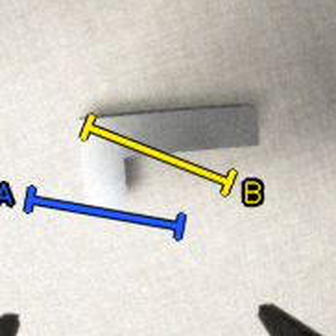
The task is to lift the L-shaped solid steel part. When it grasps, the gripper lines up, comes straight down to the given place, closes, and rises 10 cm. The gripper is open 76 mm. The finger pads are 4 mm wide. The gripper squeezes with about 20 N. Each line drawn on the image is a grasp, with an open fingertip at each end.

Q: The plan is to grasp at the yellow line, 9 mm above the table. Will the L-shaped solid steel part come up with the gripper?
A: No.
